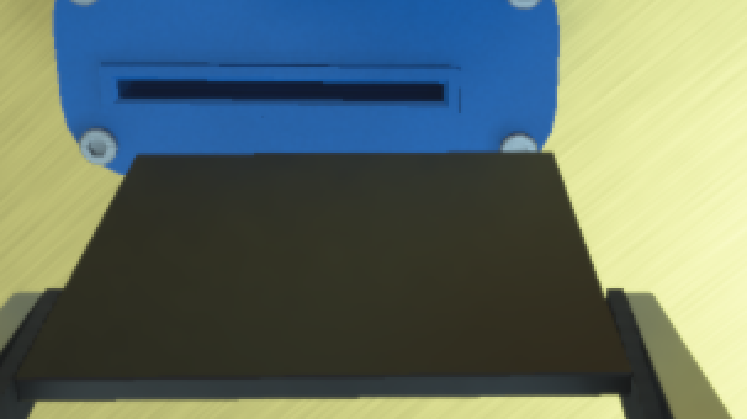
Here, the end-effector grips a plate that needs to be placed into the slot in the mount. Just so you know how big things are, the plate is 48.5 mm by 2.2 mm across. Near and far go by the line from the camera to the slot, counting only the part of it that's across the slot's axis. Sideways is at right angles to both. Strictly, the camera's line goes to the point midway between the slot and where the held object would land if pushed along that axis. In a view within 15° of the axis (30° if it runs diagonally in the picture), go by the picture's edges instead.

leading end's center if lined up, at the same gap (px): (228, 188)
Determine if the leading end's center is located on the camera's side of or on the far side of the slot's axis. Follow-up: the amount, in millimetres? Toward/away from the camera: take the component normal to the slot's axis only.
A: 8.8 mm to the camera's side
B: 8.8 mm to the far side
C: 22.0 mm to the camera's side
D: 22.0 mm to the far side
A
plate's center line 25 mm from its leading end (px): (338, 243)
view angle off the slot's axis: 17°
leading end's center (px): (345, 161)
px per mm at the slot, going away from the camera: 6.4
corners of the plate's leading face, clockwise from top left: (136, 153), (552, 150), (552, 168), (138, 171)
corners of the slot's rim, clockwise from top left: (115, 80), (443, 84), (443, 102), (117, 99)
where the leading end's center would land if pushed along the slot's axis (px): (372, 68)
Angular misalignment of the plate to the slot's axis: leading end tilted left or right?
left
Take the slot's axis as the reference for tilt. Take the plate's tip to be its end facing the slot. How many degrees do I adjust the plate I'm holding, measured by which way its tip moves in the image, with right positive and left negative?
4°
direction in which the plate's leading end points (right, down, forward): [-0.02, -0.40, 0.92]
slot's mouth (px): (279, 91)
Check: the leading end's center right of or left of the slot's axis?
right
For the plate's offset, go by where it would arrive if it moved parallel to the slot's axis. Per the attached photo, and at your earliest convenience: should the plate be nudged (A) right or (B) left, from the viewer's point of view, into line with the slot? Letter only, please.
B
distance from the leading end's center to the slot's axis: 14.5 mm
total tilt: 4°
